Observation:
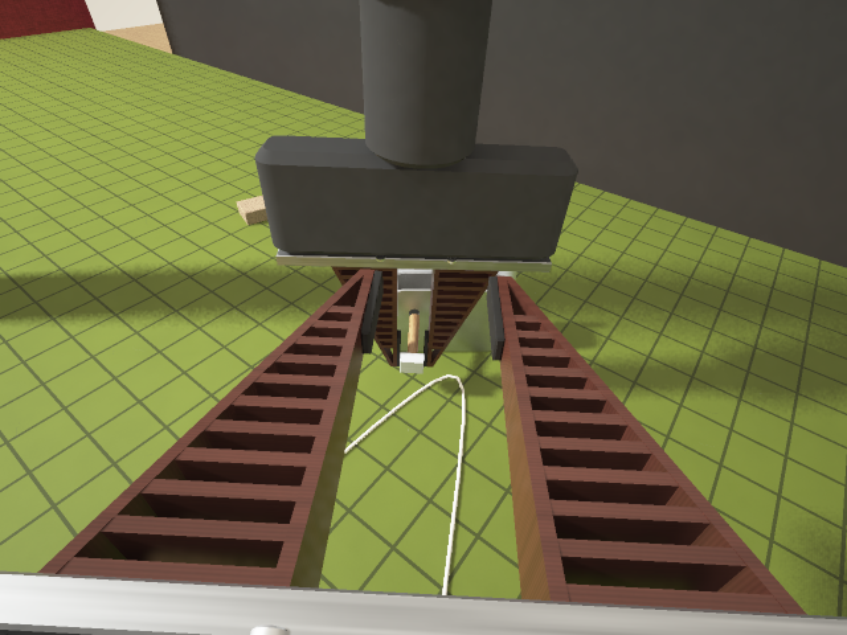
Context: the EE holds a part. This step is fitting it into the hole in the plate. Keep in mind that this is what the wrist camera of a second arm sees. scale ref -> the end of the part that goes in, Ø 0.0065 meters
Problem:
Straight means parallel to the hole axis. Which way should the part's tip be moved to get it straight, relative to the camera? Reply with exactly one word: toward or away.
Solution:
away
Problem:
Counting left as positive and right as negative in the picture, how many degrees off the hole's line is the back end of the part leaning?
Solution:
3°
